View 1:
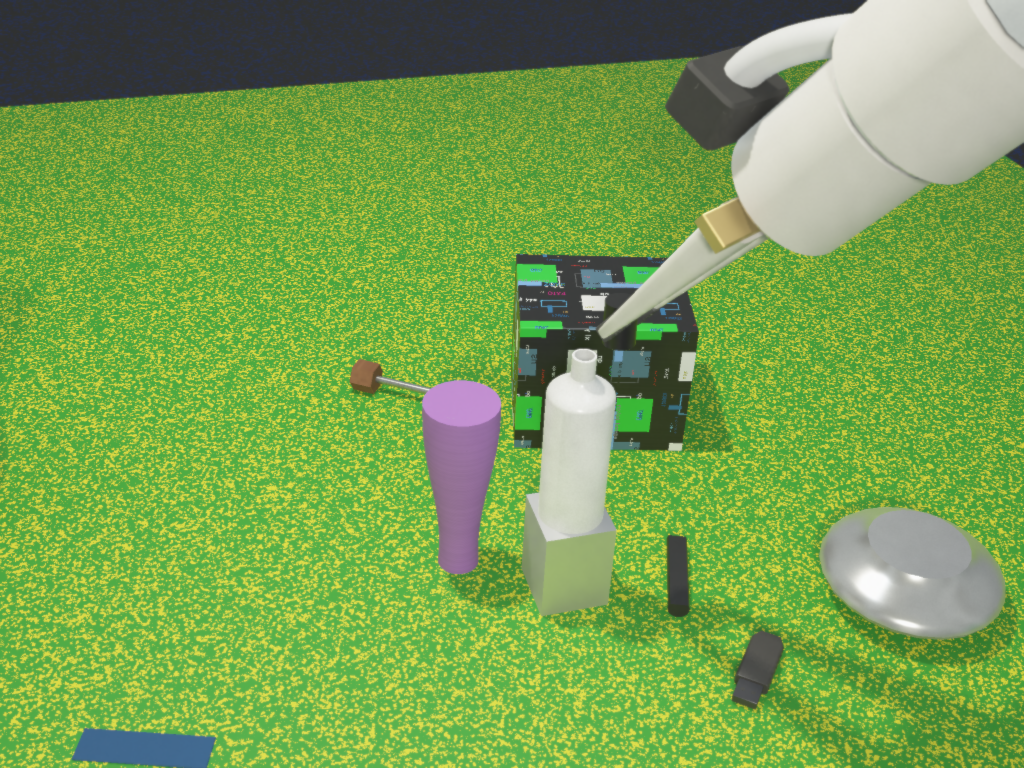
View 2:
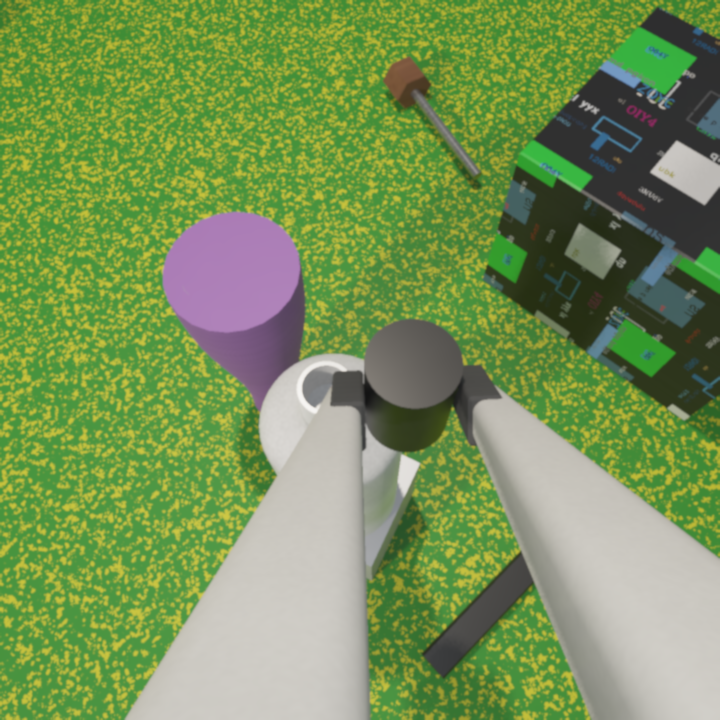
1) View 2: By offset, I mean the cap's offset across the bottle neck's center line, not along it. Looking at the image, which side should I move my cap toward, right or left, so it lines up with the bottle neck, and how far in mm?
Left, 15 mm
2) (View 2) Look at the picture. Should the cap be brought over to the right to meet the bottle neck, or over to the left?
left
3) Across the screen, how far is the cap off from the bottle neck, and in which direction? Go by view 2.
15 mm to the right
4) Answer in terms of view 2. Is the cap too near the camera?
Yes
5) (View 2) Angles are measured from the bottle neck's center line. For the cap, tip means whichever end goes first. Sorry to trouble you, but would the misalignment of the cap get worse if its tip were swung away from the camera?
No
